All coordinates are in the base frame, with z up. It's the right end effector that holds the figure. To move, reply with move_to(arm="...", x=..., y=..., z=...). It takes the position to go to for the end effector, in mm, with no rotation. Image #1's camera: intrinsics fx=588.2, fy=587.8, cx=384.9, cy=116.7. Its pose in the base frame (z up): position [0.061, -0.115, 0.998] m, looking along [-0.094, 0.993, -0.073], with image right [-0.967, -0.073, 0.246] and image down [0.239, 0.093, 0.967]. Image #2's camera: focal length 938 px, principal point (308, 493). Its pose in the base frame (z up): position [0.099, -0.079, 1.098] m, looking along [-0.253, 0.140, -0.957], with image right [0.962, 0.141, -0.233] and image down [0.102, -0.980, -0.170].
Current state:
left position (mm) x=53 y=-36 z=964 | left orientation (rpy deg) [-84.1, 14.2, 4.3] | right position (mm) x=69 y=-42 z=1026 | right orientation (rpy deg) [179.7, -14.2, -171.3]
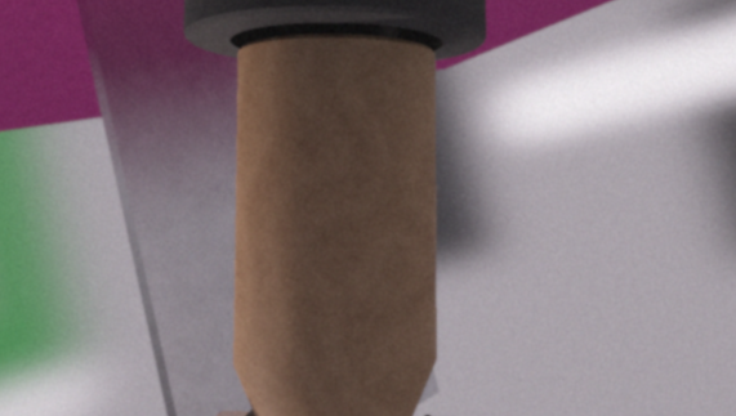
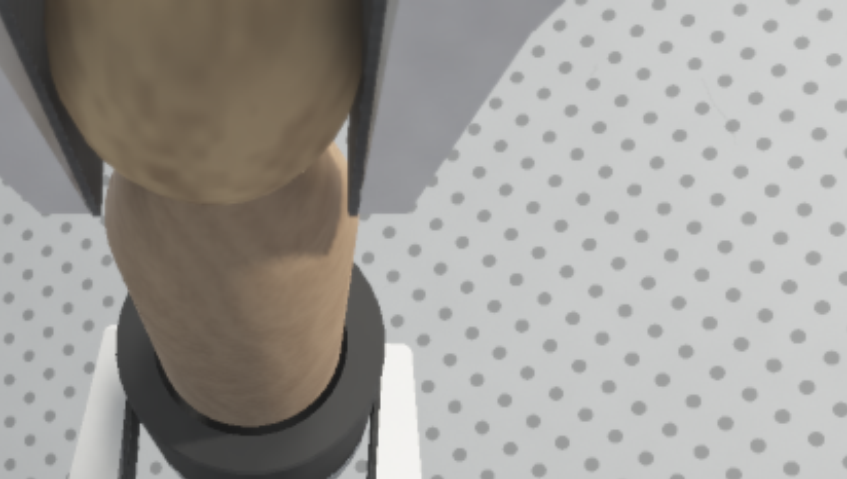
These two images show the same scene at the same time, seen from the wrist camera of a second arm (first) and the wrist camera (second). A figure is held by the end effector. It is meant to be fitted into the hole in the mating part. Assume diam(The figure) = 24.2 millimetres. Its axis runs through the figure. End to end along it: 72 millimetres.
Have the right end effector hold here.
move_to(arm="right", x=69, y=-42, z=1026)
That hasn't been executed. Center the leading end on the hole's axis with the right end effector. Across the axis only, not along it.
move_to(arm="right", x=69, y=-42, z=1026)
